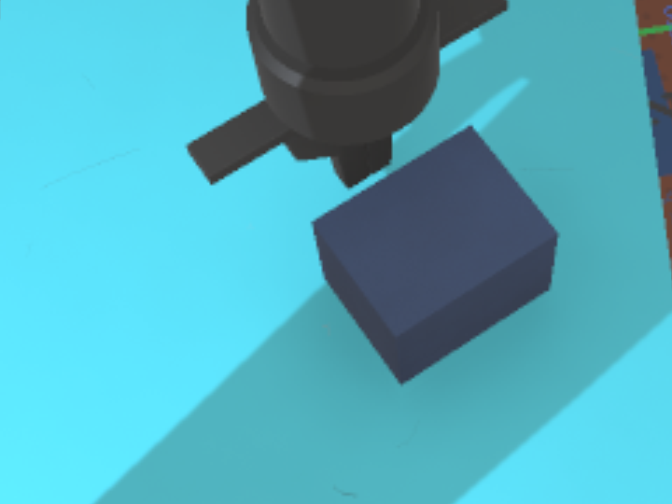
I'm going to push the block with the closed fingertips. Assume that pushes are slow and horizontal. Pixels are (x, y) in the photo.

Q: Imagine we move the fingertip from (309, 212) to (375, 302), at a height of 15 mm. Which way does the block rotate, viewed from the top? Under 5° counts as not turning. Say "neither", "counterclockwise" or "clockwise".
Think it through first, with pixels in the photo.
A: In the photo, it goes mostly down.
The center of mass is at (435, 256). Projected to the push's height, it's at (435, 266).
The push's line passes left of the center of mass.
Pushing down, left of the center of mass, turns it counterclockwise.
Answer: counterclockwise
